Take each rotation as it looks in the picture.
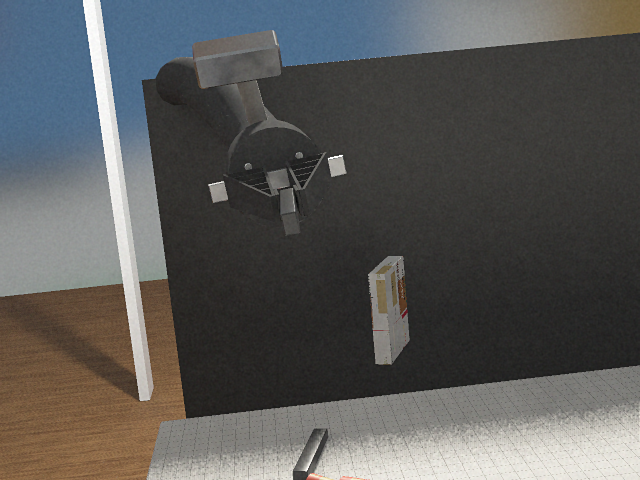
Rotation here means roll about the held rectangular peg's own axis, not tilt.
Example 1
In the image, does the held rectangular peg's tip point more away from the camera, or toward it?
Toward
